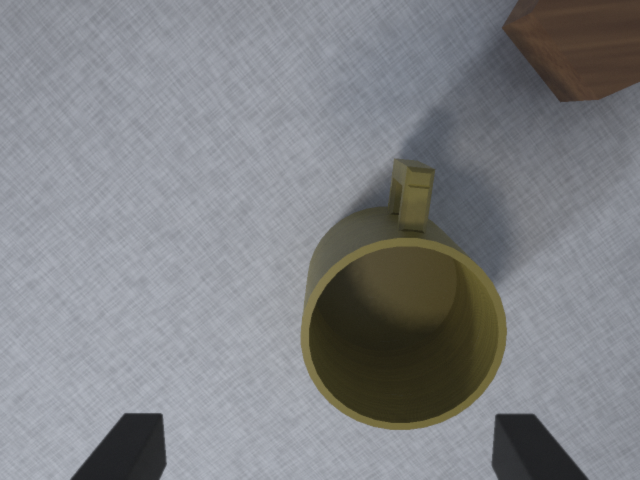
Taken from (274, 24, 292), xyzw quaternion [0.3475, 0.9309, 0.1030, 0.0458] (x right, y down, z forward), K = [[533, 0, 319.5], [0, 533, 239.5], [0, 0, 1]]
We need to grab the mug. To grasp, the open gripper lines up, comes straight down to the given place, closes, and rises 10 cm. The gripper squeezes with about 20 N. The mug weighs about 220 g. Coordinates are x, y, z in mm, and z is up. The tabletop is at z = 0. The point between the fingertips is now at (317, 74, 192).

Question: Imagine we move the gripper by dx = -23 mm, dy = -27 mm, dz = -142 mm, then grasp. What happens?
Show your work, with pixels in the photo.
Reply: Open fingertips: (251, 187) and (403, 186)
Their height above the table: 50 mm
Way in: a finger hits the mug at (410, 183).
Answer: A finger hits the mug on the way in.
